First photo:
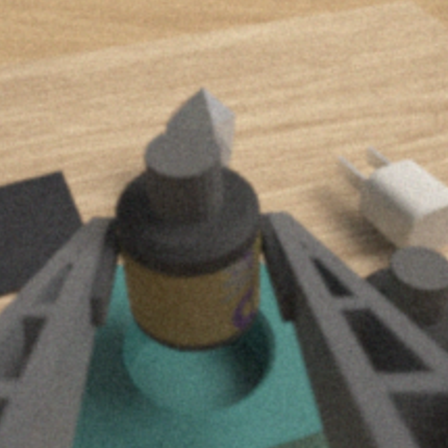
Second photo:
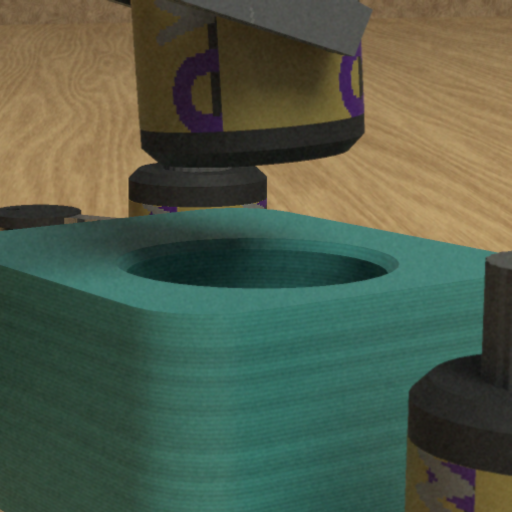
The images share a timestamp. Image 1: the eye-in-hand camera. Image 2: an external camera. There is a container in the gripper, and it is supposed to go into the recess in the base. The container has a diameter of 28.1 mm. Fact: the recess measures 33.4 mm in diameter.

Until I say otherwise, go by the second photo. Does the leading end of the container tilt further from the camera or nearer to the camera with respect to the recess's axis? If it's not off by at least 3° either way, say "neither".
neither
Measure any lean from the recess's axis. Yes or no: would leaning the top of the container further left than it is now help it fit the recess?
no
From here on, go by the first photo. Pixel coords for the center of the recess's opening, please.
[195, 341]
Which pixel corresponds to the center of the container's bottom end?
[194, 301]
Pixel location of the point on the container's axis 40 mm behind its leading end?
[182, 160]
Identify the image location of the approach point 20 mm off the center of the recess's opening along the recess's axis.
[193, 279]
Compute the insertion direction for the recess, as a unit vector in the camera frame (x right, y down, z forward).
[0.07, 0.85, 0.53]
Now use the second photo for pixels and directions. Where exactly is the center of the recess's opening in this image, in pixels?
[255, 261]
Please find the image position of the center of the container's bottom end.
[252, 155]
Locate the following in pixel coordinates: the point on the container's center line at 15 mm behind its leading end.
[246, 36]
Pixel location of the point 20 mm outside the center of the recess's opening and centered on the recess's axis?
[257, 105]
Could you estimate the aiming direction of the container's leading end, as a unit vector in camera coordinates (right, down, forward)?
[0.08, 0.98, 0.19]
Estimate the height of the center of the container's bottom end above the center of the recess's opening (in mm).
14 mm
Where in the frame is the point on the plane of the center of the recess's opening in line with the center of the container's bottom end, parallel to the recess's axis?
[251, 261]
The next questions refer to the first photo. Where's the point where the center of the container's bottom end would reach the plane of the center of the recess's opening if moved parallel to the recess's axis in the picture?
[196, 343]
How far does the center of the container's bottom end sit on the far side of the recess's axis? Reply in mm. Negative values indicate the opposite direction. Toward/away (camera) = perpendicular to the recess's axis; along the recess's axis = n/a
-1
